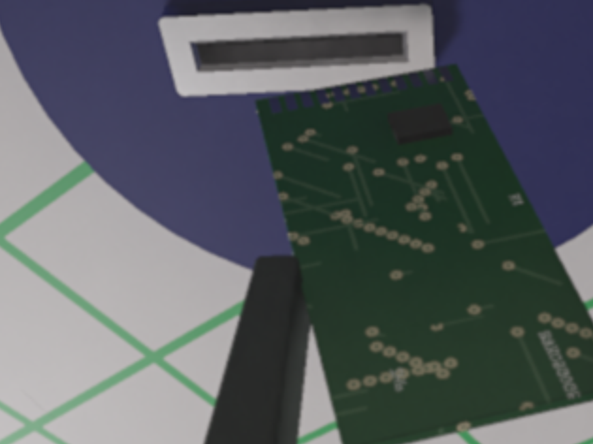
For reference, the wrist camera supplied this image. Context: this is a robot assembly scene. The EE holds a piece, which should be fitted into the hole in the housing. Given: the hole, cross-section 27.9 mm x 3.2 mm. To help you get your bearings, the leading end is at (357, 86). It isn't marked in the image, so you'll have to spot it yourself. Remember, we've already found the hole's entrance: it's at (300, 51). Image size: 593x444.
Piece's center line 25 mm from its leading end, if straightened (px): (347, 206)
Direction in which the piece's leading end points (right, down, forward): [-0.25, -0.74, 0.63]
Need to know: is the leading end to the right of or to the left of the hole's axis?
Right
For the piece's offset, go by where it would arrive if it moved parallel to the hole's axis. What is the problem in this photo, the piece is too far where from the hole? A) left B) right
B
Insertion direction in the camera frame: [-0.01, -0.76, 0.65]
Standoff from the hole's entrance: 1.0 cm
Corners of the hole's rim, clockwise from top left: (195, 45), (402, 35), (403, 57), (200, 67)
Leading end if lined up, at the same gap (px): (294, 90)
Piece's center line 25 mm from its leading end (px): (402, 202)
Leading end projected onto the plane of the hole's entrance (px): (360, 47)
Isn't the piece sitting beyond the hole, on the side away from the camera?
No
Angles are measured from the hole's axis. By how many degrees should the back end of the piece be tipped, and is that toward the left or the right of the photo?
14°, toward the left.
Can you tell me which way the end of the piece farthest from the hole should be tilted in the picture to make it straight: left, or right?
Left
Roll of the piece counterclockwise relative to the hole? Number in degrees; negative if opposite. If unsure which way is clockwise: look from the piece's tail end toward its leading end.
0
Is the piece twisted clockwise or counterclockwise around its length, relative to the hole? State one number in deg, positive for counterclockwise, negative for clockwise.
0
